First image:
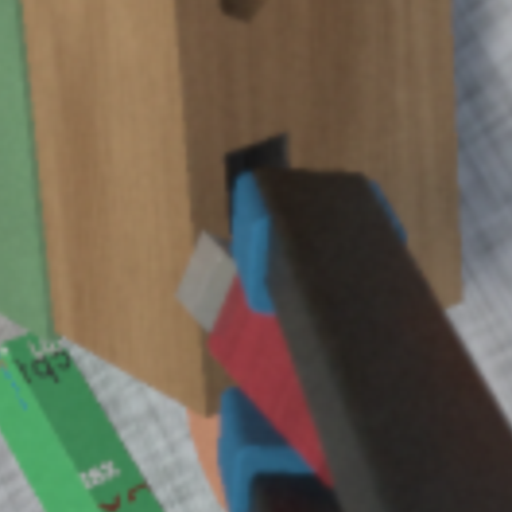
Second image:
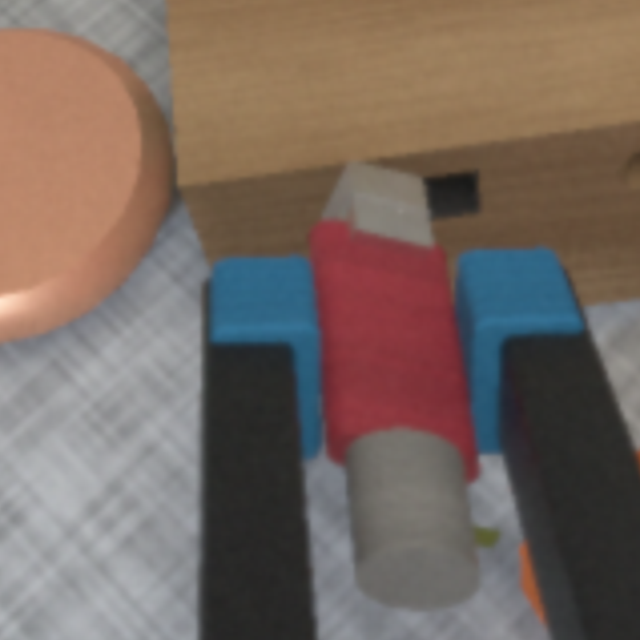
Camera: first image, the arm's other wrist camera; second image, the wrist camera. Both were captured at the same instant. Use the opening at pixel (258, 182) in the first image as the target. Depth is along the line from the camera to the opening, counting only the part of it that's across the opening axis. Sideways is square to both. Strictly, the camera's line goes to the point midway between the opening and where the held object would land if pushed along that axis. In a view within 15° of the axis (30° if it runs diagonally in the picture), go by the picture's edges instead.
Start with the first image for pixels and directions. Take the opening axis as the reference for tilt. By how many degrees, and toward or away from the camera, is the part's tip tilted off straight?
16 degrees, away from the camera.
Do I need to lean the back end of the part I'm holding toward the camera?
No.
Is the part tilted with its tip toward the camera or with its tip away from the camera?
It's tilted 16° with its tip away from the camera.
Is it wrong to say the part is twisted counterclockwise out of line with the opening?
Yes
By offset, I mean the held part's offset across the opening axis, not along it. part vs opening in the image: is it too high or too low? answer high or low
low
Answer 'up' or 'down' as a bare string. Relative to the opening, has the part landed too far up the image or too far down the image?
down
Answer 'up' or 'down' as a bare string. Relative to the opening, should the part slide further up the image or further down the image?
up
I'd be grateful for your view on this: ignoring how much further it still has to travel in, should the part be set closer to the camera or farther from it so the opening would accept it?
farther
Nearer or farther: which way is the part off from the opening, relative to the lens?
Nearer
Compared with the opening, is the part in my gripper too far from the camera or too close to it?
It's too close to the camera.
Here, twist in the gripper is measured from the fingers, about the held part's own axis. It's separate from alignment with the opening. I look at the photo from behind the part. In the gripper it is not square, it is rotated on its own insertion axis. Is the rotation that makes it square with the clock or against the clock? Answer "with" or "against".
against
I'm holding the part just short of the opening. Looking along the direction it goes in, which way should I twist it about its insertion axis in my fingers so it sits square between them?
Counterclockwise
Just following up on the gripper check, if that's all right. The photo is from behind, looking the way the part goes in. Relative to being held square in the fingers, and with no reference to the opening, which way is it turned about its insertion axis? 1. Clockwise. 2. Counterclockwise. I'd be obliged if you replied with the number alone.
1
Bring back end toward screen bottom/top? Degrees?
Toward screen top, 10°
